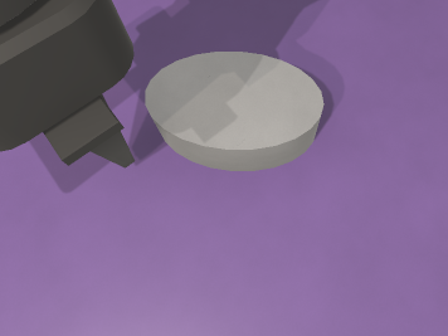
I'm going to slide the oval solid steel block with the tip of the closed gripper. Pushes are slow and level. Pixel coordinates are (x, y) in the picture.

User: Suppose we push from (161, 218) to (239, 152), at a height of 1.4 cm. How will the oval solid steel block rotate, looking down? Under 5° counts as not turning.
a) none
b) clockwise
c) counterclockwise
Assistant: c
